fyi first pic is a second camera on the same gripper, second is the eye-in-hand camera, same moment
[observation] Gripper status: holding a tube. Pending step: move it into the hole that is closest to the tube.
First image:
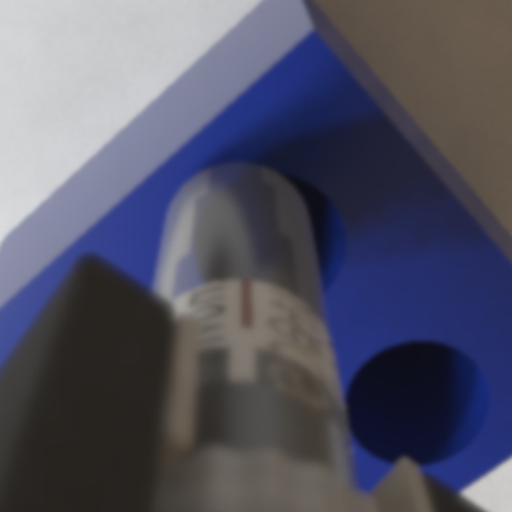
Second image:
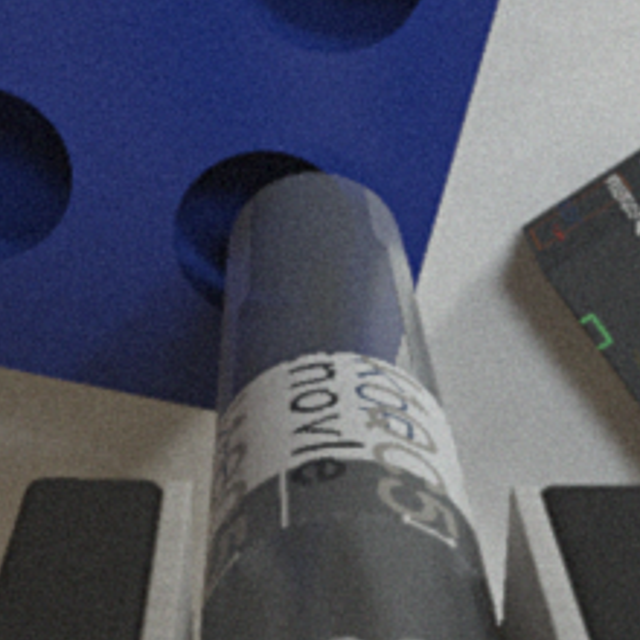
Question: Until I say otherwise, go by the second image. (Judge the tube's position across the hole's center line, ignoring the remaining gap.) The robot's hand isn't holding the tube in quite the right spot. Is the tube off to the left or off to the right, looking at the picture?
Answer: It's off to the right.

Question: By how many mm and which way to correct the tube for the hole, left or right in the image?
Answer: 7 mm left

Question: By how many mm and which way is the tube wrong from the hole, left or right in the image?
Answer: 7 mm right
